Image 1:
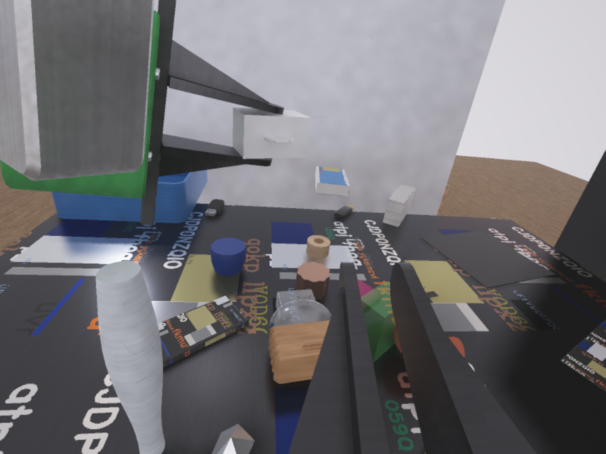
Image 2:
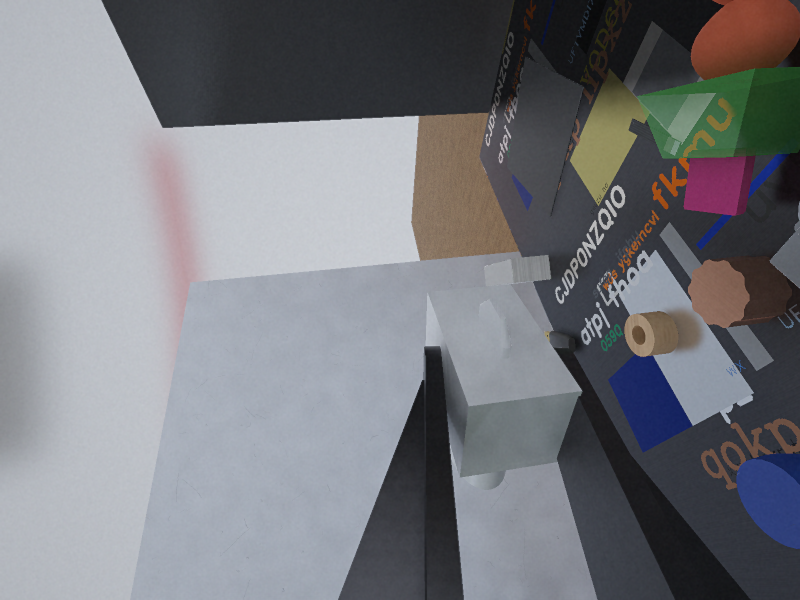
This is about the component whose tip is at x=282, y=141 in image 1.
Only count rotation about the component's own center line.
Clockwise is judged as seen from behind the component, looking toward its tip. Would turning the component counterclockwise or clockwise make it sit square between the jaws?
Counterclockwise
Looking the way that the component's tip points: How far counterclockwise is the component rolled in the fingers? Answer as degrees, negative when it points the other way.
-10
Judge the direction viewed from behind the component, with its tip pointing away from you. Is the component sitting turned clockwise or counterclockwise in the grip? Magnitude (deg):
Clockwise, 10 degrees
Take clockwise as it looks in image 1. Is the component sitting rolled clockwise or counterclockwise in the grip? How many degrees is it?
Counterclockwise, 10 degrees
